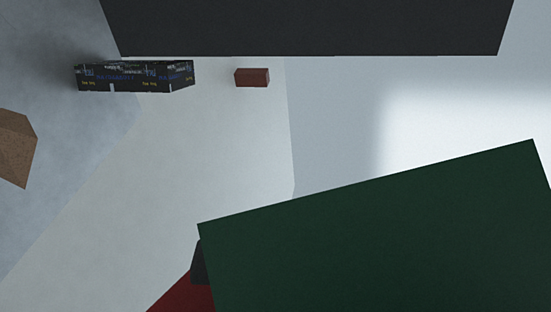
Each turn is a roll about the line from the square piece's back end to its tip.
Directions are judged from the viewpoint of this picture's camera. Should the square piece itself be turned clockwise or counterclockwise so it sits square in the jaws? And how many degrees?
Clockwise, 17°
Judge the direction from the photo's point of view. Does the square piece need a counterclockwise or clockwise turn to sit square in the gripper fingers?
Clockwise
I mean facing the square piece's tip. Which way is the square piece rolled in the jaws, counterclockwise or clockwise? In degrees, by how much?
Clockwise, 17°
